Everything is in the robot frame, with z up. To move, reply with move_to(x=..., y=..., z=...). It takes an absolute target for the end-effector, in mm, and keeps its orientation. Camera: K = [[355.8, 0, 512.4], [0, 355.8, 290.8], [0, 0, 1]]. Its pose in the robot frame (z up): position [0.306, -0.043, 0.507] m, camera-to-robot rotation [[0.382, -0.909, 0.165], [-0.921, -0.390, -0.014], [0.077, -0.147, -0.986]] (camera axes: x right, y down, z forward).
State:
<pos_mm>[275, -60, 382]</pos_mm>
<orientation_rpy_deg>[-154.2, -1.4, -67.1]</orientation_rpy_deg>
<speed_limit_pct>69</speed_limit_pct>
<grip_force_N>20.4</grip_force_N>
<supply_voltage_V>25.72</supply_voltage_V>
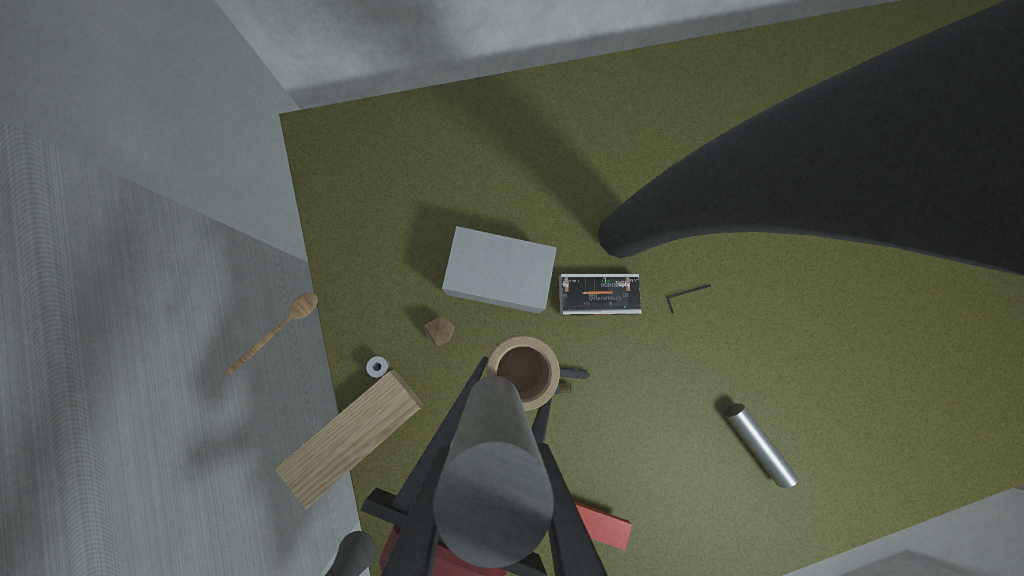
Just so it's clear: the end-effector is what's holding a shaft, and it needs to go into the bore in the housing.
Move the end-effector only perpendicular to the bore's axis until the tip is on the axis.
move_to(x=295, y=-69, z=383)

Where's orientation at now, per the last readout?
[-154.2, -1.4, -67.1]

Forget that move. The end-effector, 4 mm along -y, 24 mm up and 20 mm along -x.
move_to(x=255, y=-64, z=406)
